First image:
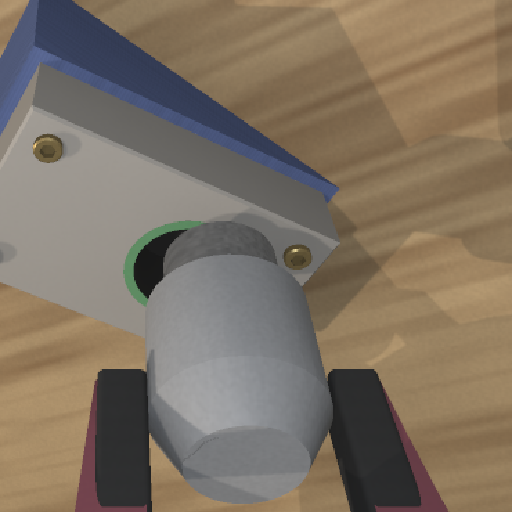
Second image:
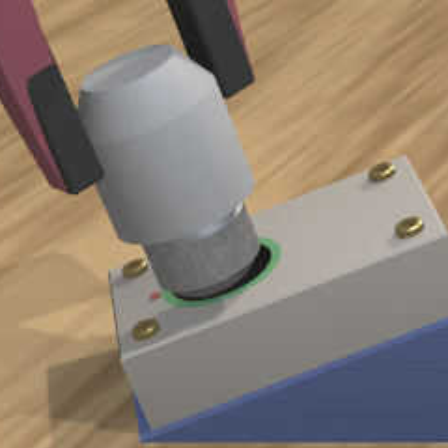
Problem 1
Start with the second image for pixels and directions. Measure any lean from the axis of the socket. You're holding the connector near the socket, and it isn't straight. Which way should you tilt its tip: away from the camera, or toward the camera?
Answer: away
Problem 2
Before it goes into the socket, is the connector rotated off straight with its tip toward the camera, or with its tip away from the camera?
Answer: It's rotated with its tip toward the camera.
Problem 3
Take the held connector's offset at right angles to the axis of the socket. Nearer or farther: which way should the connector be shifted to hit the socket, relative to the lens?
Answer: Farther
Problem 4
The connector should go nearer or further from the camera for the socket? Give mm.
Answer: Further, 8 mm.
